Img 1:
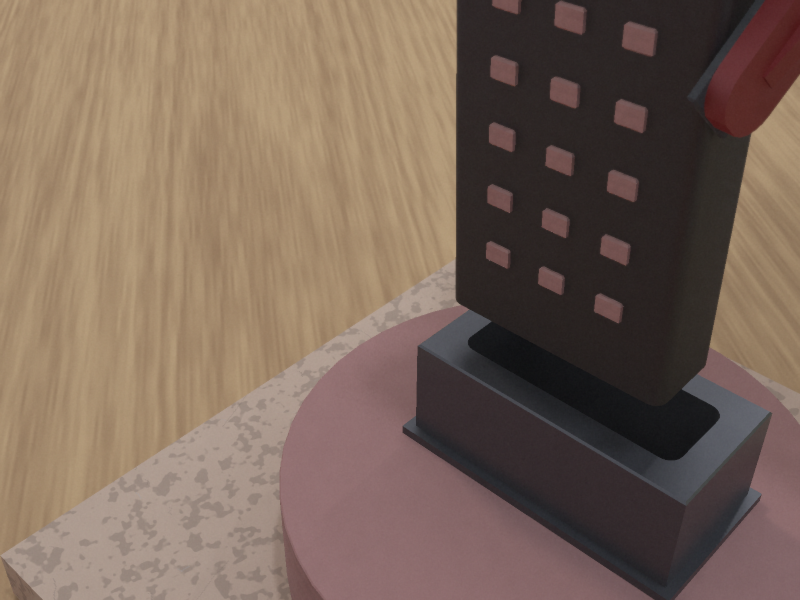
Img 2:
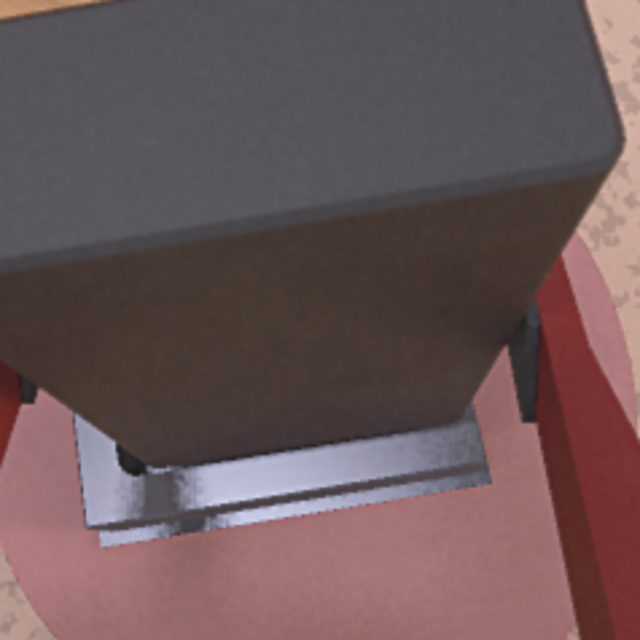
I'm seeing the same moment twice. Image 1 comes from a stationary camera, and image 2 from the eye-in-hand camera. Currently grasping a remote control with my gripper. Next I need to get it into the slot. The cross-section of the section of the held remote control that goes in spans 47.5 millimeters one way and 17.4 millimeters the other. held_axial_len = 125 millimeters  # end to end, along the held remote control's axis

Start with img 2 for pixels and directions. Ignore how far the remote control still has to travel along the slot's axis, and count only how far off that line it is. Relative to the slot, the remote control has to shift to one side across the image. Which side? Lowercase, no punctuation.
left
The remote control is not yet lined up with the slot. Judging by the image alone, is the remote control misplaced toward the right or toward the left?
Toward the right
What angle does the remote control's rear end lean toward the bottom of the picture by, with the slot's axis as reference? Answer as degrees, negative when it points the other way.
-1.6
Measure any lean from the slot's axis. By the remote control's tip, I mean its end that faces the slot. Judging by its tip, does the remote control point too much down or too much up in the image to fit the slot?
down
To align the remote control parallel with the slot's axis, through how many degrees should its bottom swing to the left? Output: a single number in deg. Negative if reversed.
-1.2
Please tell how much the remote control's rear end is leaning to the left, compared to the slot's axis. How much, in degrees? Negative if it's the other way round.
-1.2
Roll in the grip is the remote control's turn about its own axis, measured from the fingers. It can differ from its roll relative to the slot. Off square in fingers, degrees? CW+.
-10.7°
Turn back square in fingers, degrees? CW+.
+10.7°
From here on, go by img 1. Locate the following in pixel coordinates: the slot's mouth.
(588, 376)
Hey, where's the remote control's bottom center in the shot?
(575, 331)
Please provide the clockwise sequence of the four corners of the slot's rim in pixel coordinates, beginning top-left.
(461, 343), (517, 302), (726, 412), (673, 465)
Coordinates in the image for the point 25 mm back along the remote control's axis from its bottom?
(585, 220)
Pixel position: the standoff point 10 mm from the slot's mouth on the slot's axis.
(594, 336)
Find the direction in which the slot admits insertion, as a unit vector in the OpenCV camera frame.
[0.00, 0.79, 0.61]
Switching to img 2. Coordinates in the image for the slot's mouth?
(265, 391)
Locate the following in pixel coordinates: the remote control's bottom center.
(294, 385)
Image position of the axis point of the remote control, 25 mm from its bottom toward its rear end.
(287, 357)
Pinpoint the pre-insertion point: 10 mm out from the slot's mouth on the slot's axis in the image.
(260, 383)
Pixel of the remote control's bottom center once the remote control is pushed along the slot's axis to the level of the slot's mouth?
(297, 391)
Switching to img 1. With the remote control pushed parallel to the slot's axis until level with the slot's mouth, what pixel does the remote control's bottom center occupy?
(570, 363)
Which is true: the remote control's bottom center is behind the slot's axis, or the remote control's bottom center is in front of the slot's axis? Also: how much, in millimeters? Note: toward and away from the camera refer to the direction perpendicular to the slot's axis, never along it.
behind, 3.1 mm
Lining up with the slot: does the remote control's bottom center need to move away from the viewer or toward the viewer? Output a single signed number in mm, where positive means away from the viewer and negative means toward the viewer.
-3.1
